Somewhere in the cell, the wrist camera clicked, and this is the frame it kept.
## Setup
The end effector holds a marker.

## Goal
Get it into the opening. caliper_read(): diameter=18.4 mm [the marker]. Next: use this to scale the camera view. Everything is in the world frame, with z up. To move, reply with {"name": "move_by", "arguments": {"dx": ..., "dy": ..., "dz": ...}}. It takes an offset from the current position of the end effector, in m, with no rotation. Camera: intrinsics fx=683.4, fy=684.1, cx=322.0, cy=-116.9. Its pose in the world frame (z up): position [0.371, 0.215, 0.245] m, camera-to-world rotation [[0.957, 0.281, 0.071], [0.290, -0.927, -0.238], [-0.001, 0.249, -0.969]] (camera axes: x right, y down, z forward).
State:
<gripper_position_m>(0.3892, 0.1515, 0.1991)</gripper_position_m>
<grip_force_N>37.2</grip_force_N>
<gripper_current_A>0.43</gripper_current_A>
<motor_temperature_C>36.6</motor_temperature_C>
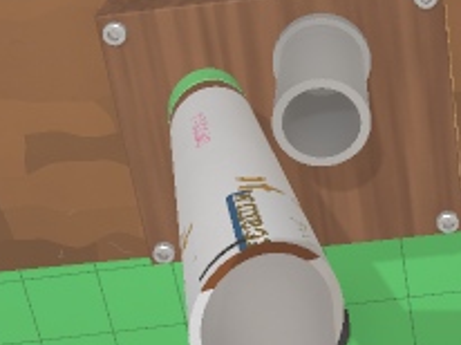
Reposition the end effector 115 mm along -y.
{"name": "move_by", "arguments": {"dx": 0.0000, "dy": -0.1150, "dz": 0.0000}}
